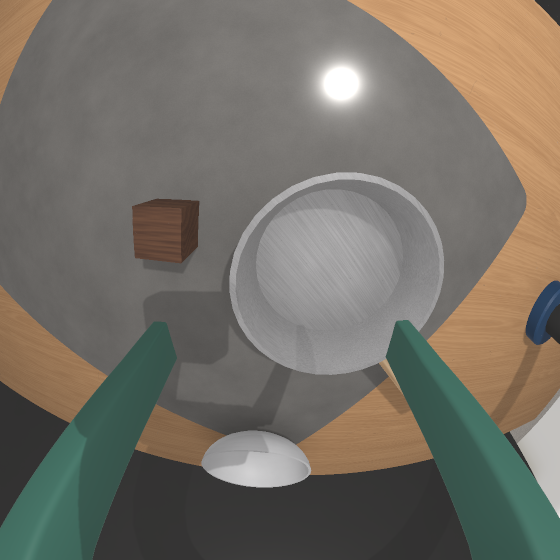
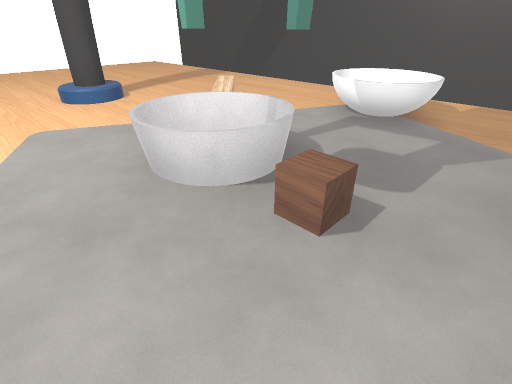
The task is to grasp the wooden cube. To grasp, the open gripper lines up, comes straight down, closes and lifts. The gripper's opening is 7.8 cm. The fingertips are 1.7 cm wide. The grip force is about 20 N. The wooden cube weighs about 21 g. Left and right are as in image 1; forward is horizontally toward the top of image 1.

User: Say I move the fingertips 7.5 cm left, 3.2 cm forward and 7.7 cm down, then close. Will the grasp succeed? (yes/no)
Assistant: yes

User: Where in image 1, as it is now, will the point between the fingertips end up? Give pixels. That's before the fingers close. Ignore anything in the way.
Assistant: [158, 215]

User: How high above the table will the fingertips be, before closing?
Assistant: 2.1 cm

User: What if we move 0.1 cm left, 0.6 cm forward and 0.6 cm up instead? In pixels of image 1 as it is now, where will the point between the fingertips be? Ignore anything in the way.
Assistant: [278, 344]

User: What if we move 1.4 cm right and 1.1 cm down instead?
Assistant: [318, 325]

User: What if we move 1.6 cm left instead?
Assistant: [233, 344]

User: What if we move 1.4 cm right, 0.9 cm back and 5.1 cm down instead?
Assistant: [307, 297]
